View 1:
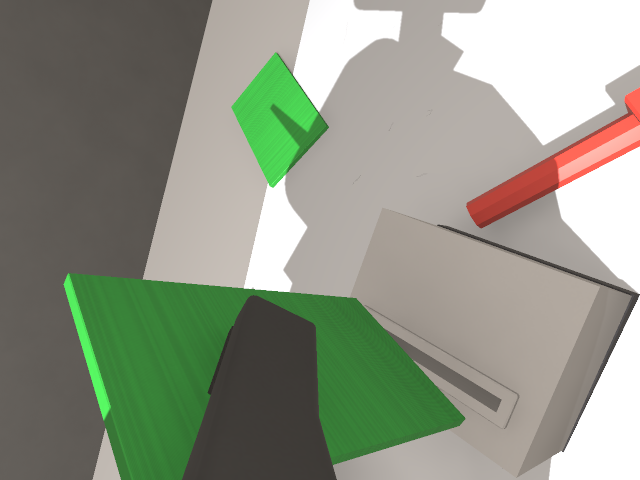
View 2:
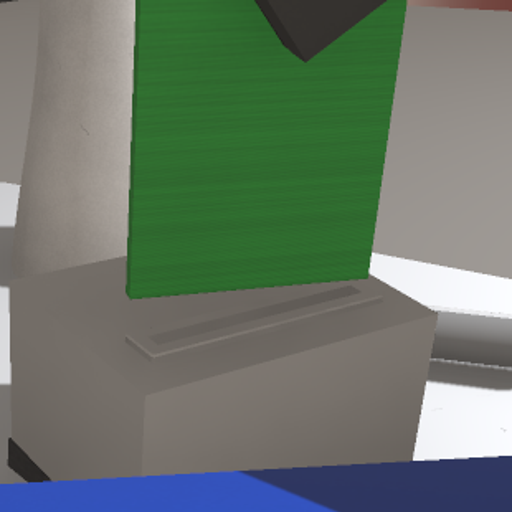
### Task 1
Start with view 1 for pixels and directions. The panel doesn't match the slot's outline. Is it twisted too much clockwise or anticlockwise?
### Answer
clockwise
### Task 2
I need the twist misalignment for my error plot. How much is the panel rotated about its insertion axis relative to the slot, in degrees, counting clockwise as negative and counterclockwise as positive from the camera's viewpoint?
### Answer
-16°
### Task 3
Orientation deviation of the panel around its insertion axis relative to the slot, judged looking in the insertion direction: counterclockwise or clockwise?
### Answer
clockwise
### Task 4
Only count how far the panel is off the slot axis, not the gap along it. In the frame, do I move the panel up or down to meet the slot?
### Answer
down
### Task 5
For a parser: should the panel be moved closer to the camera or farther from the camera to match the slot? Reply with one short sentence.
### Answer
It should be moved closer to the camera.
